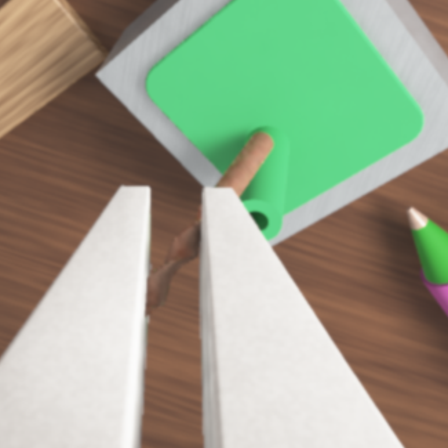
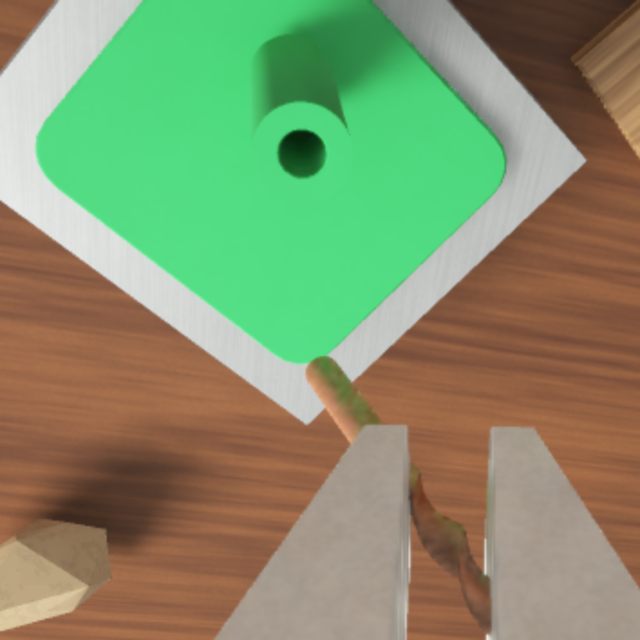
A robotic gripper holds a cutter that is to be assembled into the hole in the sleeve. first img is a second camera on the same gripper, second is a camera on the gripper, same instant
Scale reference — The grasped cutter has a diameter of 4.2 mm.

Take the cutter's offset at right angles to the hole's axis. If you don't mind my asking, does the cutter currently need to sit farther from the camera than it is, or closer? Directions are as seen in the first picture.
farther
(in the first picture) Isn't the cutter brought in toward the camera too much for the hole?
Yes
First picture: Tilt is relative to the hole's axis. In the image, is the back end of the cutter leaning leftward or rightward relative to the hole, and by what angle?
Leftward, 15°
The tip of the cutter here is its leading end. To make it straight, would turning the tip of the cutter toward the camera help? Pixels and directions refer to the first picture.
No
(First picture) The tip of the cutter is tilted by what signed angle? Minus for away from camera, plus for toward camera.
+2°
